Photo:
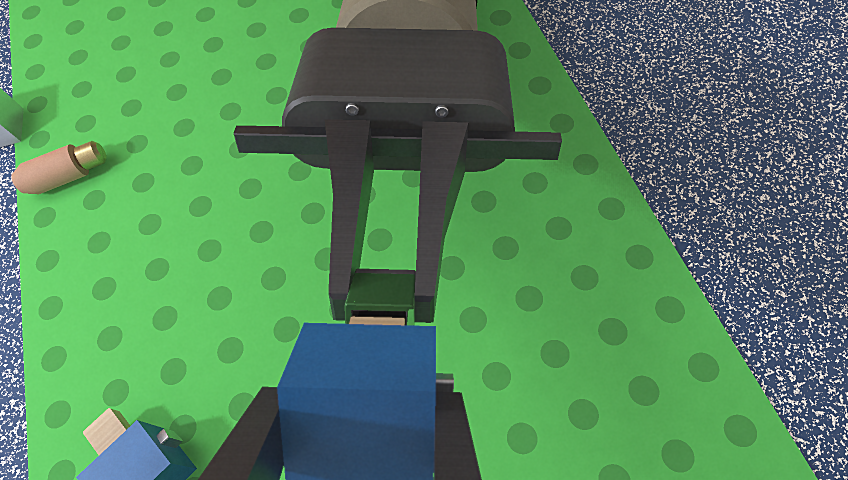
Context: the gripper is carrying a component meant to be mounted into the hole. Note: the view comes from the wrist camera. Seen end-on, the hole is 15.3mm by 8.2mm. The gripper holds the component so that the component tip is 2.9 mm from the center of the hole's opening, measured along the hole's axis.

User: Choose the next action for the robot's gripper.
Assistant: It's lined up and straight, so push it straight in.

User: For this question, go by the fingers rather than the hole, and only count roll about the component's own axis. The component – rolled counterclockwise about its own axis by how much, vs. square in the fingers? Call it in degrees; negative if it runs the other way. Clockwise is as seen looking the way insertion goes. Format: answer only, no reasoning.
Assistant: 0

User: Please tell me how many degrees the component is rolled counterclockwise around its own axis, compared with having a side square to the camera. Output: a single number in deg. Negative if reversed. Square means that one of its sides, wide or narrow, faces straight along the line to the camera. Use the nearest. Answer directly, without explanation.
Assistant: 10
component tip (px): [378, 329]
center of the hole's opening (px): [379, 324]
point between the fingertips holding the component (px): [362, 411]
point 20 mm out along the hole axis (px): [371, 363]
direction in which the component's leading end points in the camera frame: [0.02, -0.37, 0.93]
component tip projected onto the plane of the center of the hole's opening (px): [379, 324]
